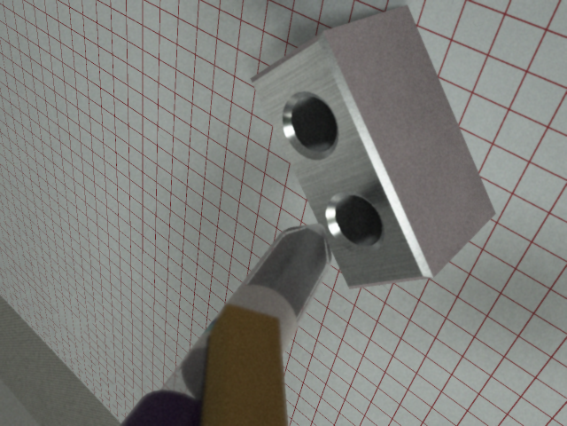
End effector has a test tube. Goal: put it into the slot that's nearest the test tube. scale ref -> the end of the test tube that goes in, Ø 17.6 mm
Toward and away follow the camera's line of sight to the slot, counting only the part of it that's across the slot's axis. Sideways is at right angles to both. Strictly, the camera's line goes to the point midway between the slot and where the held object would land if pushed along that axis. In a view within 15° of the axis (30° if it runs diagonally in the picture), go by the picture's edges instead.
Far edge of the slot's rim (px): [338, 235]
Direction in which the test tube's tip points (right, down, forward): [0.35, -0.42, 0.84]

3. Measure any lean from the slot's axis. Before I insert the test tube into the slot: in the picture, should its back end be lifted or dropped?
Lifted

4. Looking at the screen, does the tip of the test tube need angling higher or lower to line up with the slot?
Lower
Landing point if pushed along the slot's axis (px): [340, 214]

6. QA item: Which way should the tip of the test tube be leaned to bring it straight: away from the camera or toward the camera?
The tip should be leaned 17° toward the camera.

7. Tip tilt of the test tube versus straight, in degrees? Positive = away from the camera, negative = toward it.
+17°
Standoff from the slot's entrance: 12.0 mm
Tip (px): [318, 229]
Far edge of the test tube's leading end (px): [313, 233]

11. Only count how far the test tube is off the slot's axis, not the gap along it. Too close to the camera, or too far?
Too far.
